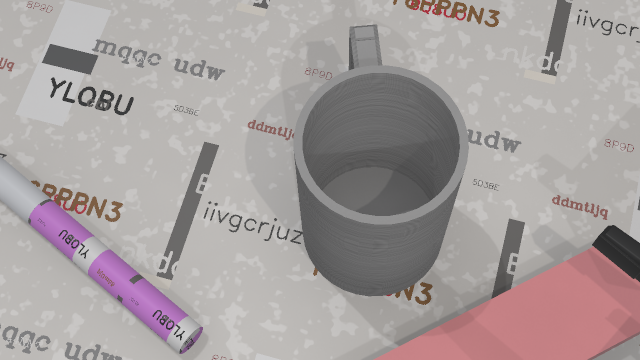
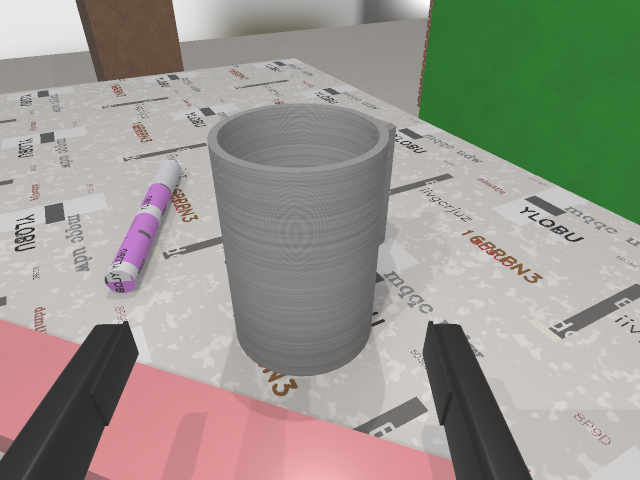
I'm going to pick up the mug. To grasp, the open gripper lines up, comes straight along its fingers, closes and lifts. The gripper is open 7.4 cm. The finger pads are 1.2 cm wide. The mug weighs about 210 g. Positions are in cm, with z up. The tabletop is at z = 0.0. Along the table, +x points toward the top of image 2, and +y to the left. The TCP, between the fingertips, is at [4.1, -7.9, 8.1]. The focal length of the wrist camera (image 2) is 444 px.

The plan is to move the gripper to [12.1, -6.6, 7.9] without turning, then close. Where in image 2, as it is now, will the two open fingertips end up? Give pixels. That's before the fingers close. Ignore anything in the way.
[172, 190] and [355, 190]

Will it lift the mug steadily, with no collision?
No.
